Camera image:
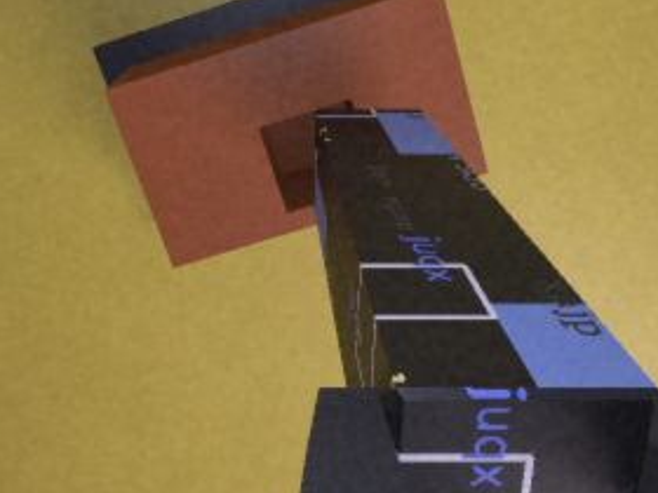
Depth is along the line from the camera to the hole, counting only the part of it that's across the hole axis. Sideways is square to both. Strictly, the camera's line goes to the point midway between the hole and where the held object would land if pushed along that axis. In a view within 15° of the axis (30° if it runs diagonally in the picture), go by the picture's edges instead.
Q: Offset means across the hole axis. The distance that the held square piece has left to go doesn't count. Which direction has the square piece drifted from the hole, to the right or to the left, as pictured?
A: It has drifted to the right.
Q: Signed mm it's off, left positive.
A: -11.7 mm
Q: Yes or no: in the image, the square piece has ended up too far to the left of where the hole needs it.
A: No
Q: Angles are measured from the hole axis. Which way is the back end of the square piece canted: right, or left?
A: It's canted left.
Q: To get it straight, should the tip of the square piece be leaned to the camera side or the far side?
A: Lean it 2.0° to the far side.
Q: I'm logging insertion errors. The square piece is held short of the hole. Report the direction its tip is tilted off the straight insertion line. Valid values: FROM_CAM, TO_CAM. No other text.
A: TO_CAM
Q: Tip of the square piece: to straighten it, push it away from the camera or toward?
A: Away
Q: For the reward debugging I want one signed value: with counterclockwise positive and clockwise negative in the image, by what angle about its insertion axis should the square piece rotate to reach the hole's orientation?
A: 17.8°
